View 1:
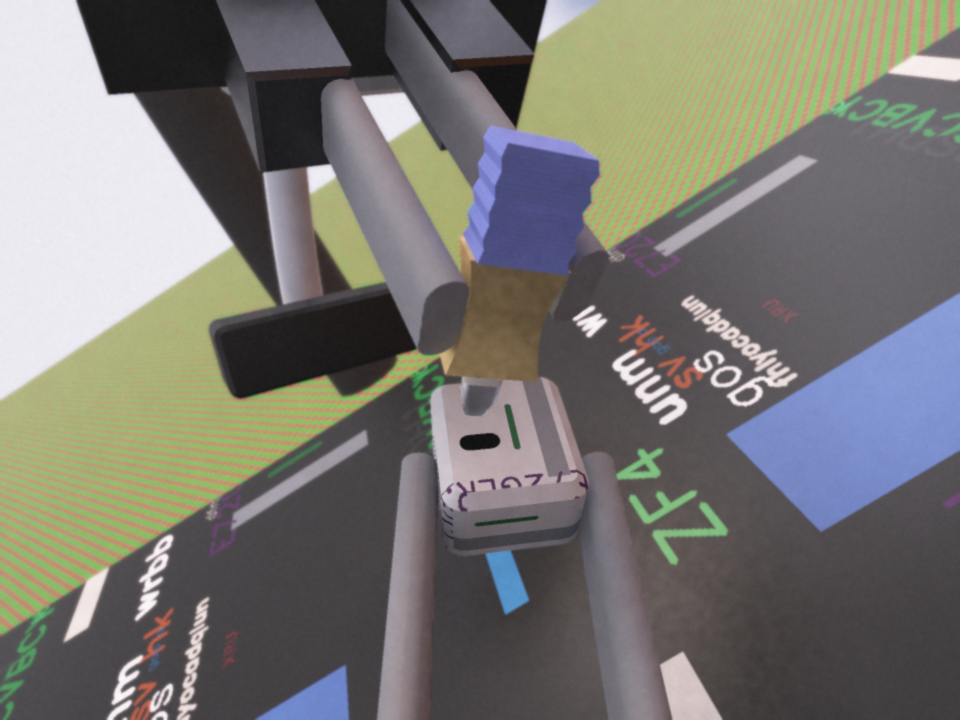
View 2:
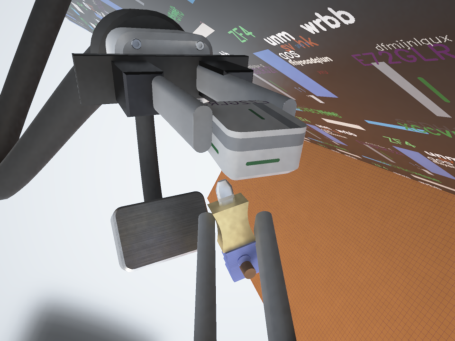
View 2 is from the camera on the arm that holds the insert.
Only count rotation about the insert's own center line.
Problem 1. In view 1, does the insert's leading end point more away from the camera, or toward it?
away
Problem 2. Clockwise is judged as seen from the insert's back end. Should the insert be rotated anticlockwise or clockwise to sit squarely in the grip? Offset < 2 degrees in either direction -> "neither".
anticlockwise
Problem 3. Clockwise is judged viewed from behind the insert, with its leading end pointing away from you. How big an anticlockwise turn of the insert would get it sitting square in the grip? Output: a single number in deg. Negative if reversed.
+15
